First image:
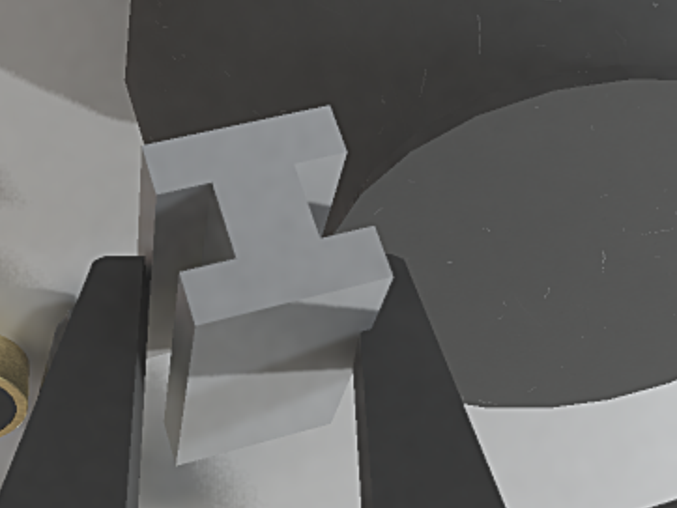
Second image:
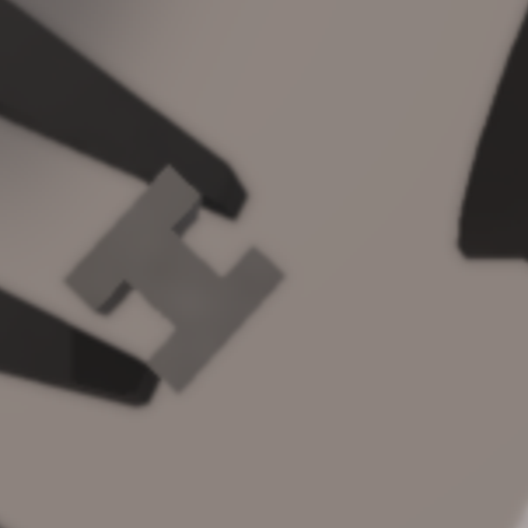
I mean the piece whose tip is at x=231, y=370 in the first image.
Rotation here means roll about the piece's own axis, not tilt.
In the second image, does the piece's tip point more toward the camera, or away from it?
Toward
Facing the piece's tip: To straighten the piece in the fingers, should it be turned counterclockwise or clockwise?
Counterclockwise
